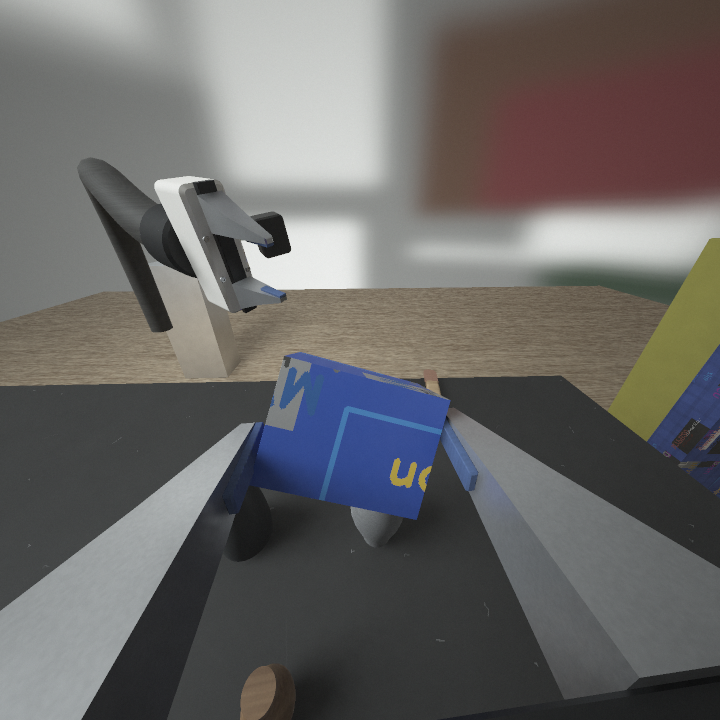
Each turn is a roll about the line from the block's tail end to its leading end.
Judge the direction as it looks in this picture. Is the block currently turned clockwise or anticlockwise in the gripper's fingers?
clockwise
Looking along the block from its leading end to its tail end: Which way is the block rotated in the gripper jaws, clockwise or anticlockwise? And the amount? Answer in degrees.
anticlockwise, 19°
